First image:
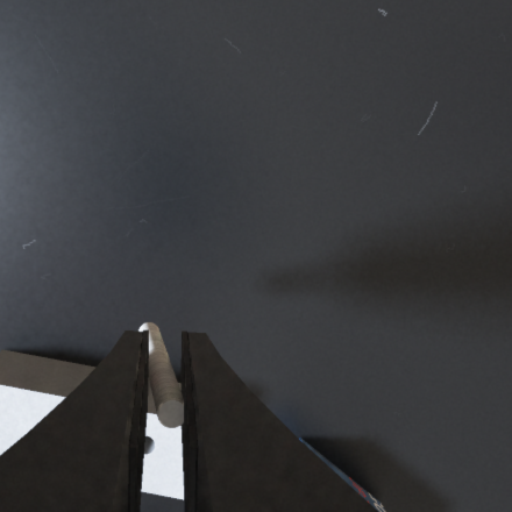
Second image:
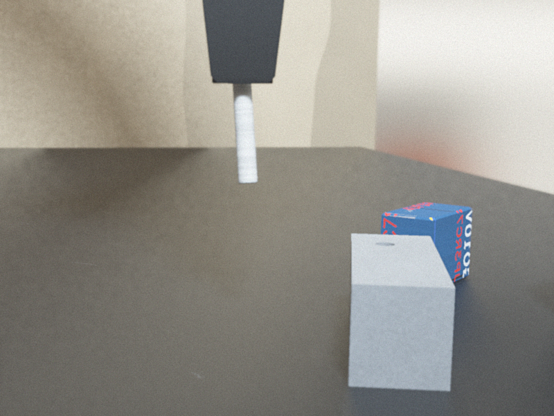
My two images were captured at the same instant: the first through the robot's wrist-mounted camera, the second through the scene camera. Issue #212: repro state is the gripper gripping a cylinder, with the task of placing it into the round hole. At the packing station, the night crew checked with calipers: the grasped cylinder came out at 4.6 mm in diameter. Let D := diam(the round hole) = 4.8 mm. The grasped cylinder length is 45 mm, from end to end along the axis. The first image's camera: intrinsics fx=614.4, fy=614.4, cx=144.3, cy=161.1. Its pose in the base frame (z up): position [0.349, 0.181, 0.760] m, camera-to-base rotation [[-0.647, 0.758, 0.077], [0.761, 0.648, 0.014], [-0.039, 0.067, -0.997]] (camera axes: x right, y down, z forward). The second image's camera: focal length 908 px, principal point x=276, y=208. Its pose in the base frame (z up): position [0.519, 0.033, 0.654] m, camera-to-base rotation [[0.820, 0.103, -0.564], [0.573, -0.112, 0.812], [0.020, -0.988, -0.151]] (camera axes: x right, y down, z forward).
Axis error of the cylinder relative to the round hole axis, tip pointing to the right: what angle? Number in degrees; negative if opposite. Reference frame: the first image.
-6
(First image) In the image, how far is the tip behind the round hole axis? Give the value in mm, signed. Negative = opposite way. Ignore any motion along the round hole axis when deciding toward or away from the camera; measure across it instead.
-34.1
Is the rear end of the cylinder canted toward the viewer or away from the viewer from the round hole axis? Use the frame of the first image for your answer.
Toward
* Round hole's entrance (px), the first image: x=145, y=445
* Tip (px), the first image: x=149, y=332
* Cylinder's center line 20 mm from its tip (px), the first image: x=157, y=361
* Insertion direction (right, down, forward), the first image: [0.04, -0.07, 1.00]
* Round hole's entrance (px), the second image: x=385, y=244
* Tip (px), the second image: x=248, y=183
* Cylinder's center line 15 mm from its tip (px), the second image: x=244, y=121
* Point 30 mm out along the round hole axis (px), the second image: x=389, y=122
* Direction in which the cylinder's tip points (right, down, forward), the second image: [0.06, 1.00, 0.05]
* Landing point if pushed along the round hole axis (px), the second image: x=247, y=242
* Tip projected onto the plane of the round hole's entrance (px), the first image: x=150, y=311
